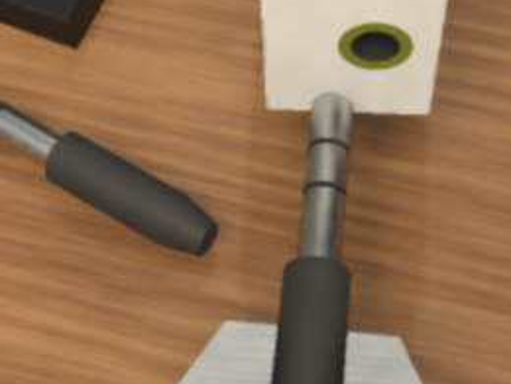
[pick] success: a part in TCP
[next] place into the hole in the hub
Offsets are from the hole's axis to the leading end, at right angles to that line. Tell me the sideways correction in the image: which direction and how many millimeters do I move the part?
Right, 6 mm

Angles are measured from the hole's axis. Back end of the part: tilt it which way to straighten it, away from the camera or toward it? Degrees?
Away from the camera, 4.0°

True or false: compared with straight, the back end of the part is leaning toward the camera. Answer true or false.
true

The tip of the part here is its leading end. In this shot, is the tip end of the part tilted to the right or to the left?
It's tilted to the right.

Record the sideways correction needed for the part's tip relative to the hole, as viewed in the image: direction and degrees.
Left, 2.2°

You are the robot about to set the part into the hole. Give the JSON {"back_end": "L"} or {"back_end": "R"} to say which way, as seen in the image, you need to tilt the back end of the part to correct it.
{"back_end": "R"}

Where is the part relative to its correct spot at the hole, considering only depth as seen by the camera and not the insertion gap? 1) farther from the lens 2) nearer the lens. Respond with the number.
1
